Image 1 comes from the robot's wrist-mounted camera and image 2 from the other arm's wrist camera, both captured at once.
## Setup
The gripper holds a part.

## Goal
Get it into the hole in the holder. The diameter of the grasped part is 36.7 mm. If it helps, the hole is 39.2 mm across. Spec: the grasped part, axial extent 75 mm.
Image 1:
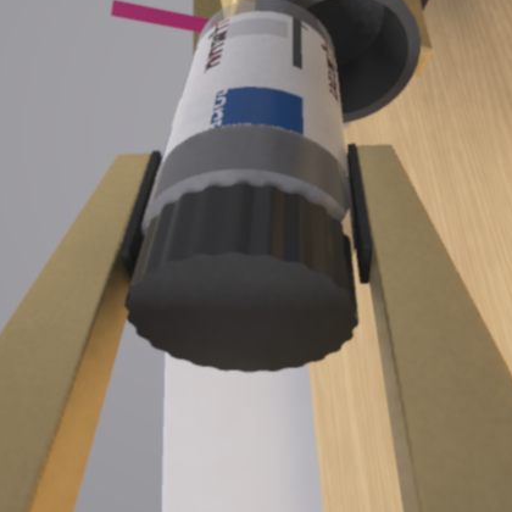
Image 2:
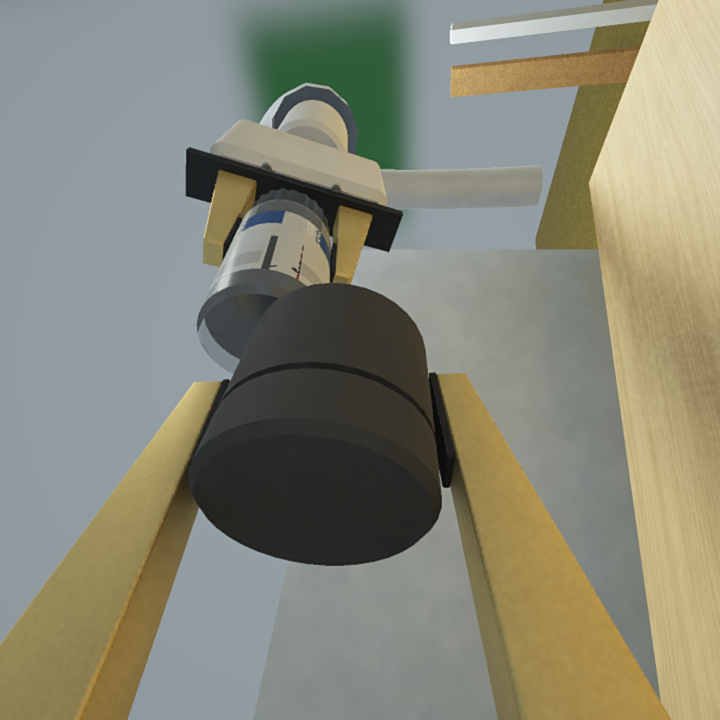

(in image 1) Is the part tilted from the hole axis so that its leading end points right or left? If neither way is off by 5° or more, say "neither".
Right
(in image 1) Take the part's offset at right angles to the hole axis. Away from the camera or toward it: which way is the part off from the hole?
toward
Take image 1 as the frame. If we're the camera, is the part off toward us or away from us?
toward us
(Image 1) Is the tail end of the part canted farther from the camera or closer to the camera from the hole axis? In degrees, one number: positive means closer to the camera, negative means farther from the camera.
0
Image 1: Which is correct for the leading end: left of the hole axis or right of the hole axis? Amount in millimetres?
Left, 20.3 mm
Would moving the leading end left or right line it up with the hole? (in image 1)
Right
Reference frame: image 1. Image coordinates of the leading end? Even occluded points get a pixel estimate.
(265, 58)
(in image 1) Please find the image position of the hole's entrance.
(341, 60)
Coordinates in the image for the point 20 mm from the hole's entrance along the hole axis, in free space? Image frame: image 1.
(355, 99)
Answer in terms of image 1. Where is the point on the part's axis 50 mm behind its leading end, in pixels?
(253, 198)
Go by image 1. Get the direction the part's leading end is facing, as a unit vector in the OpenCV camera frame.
[0.02, -0.65, 0.76]
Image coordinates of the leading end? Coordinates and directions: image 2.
(261, 342)
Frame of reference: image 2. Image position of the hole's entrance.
(338, 360)
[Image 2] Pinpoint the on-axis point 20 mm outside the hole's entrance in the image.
(345, 319)
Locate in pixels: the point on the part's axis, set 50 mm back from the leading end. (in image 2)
(282, 258)
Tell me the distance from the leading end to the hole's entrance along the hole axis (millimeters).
6.9 mm
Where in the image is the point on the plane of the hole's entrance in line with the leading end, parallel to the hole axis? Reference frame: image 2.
(255, 357)
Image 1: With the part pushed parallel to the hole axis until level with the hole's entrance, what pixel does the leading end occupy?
(264, 46)
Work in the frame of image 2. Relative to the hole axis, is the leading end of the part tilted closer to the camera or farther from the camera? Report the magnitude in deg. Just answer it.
Farther, 1°
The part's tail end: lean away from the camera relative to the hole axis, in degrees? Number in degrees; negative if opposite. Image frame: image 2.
-1
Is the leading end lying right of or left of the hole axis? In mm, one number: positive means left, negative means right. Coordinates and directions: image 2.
21.6
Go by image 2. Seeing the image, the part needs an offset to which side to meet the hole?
The right
